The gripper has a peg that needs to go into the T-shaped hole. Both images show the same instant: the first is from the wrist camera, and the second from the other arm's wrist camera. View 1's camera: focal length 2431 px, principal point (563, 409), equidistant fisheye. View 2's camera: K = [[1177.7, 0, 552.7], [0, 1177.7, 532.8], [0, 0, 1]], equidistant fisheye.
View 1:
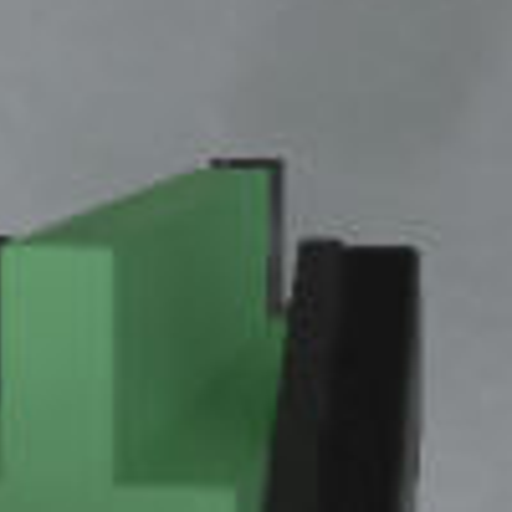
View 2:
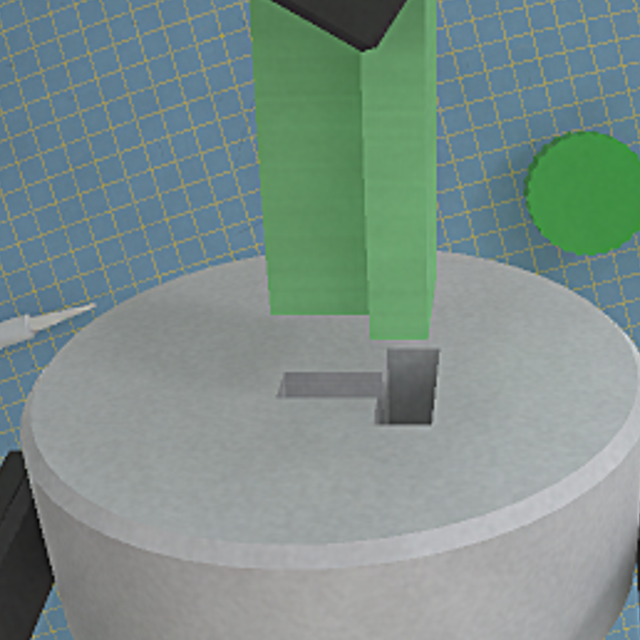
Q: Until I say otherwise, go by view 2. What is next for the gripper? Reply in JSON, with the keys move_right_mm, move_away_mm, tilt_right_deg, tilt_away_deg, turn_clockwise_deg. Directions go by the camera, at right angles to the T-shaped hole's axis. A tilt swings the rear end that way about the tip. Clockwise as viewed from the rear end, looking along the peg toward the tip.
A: {"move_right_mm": 0.0, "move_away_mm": 0.0, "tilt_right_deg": 0, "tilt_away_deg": 0, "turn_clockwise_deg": 0}
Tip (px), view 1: (231, 283)
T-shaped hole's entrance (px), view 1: (246, 270)
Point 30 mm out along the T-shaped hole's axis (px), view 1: (180, 324)
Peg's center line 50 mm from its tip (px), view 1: (83, 405)
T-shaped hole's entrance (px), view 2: (357, 384)
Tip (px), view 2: (353, 303)
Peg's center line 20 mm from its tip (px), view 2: (344, 83)
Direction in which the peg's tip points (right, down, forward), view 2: [-0.04, 0.81, 0.59]
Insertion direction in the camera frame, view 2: [-0.04, 0.81, 0.59]
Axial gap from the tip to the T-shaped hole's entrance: 8.2 mm
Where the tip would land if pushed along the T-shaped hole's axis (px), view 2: (357, 384)
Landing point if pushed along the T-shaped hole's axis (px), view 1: (246, 270)
